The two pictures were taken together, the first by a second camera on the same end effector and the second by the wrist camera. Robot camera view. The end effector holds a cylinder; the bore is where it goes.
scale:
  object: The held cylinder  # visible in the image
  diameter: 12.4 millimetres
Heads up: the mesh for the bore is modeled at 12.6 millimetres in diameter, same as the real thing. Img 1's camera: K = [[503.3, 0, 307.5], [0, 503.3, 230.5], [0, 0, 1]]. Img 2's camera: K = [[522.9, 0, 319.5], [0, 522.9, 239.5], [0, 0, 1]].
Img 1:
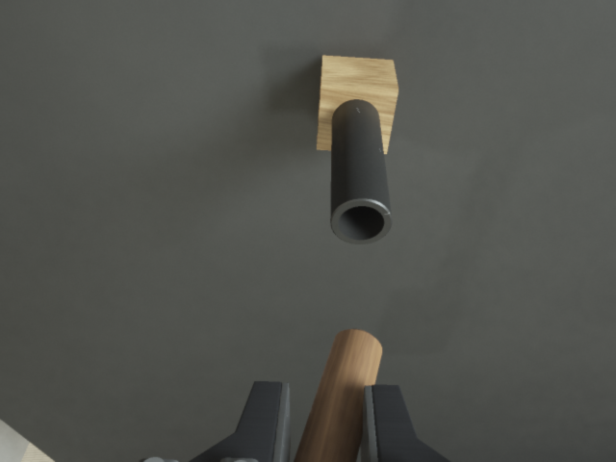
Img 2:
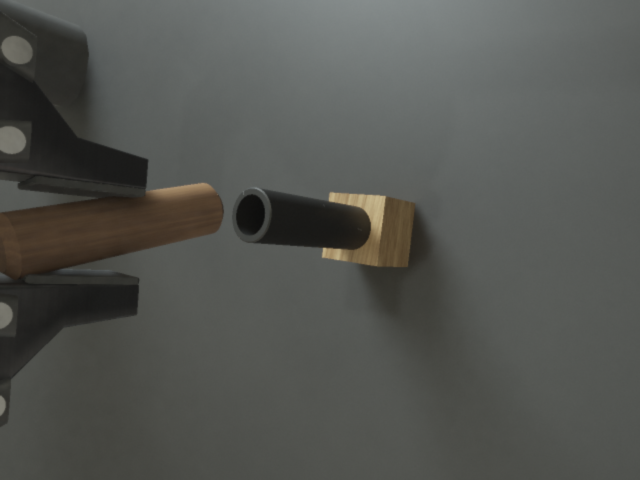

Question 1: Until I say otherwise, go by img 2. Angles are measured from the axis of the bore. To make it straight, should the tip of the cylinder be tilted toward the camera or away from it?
The tip should be tilted 2° away from the camera.

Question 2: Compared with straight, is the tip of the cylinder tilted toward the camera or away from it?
The tip is tilted 2° toward the camera.

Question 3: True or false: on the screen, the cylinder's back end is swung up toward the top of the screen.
False

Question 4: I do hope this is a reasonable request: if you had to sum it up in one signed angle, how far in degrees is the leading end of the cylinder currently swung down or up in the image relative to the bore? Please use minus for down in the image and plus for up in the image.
+15°

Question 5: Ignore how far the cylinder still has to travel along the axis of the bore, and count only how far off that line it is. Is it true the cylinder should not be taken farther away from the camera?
No
